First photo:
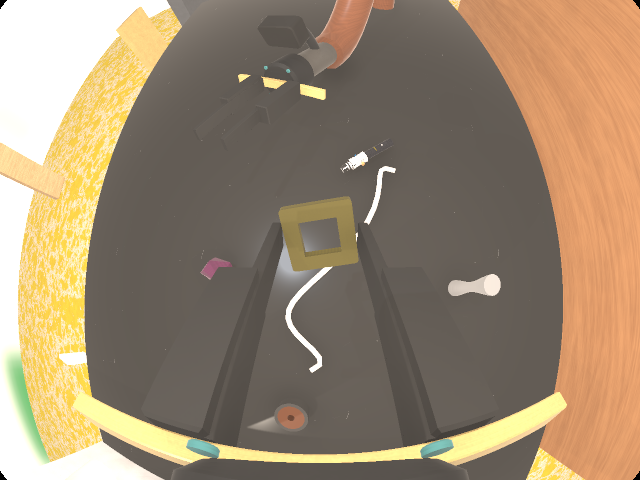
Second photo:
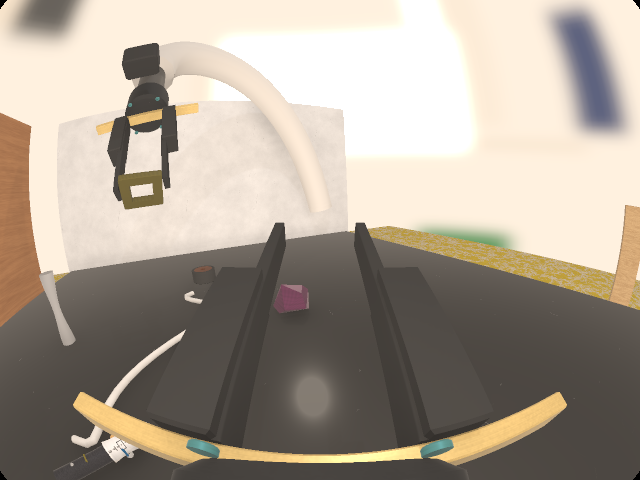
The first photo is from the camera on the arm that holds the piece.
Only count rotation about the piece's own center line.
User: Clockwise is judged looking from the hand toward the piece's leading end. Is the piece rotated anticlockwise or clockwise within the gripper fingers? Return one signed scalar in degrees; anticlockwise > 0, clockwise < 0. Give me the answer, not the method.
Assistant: 10
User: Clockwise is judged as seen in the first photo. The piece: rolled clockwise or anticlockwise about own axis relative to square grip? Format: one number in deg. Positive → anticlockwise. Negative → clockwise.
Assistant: 10
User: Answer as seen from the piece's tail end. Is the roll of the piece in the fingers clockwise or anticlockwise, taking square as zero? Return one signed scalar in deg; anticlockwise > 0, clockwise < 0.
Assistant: 10
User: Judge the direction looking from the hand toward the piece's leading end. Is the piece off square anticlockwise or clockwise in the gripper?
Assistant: anticlockwise
